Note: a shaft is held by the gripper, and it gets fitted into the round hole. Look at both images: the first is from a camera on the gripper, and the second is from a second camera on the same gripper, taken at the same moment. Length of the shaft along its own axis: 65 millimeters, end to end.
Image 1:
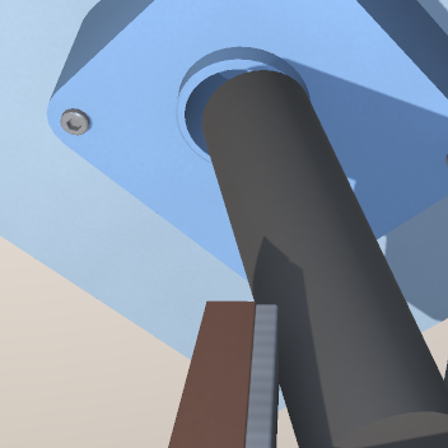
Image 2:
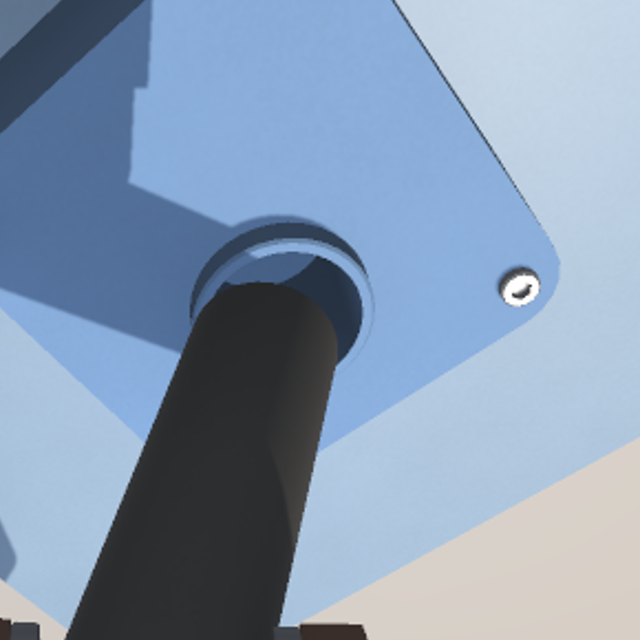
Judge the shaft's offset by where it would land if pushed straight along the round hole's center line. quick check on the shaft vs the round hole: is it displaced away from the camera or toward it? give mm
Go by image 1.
toward the camera, 2 mm
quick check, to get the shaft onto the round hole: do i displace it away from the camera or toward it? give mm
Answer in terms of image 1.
away from the camera, 2 mm
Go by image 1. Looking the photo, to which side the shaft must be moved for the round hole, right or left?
Left
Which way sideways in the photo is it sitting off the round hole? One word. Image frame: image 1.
right
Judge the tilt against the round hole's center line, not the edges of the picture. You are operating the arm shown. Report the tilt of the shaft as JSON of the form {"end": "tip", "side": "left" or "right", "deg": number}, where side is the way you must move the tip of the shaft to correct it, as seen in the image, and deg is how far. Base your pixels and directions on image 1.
{"end": "tip", "side": "right", "deg": 16}
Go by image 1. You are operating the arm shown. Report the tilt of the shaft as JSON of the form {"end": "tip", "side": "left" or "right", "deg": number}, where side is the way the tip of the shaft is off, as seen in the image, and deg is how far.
{"end": "tip", "side": "left", "deg": 16}
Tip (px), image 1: (256, 118)
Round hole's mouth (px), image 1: (242, 119)
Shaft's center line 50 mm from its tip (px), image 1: (349, 356)
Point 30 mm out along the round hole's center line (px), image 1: (228, 245)
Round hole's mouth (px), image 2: (283, 323)
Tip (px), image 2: (263, 348)
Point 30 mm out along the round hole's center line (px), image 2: (320, 482)
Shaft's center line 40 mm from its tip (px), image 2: (194, 570)
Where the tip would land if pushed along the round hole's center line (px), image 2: (260, 337)
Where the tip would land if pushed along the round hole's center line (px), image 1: (257, 109)
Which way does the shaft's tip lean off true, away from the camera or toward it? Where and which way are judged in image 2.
Away
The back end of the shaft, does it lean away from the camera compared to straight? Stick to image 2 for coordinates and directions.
No
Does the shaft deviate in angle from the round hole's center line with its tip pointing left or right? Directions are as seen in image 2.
Right
